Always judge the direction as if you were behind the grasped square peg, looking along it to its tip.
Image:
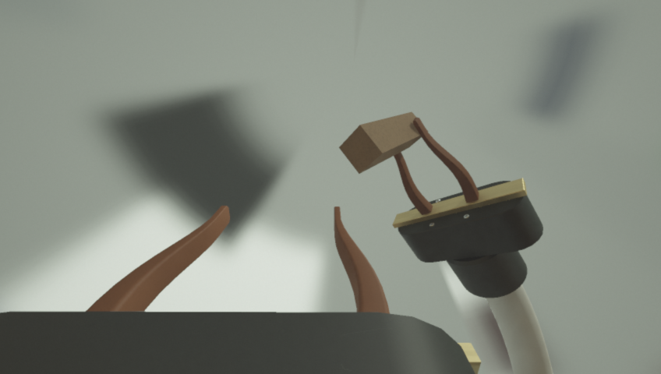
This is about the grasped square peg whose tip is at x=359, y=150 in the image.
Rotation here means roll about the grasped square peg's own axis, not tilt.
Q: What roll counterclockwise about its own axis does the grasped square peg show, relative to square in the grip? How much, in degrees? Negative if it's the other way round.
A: -14
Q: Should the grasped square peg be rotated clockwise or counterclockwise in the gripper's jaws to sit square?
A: Counterclockwise
